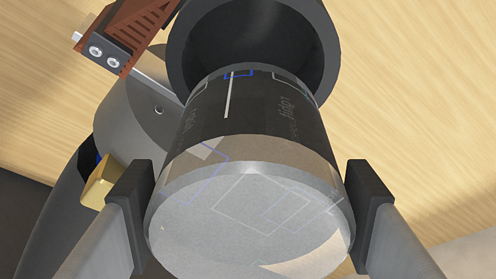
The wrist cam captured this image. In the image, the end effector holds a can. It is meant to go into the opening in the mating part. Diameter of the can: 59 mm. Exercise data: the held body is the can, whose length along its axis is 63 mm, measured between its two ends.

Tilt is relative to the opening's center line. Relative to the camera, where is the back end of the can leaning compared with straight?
Toward the camera
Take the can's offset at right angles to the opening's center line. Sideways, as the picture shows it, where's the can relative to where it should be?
Too far left
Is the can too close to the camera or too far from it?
Too far
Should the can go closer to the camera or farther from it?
Closer
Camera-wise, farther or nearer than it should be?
Farther
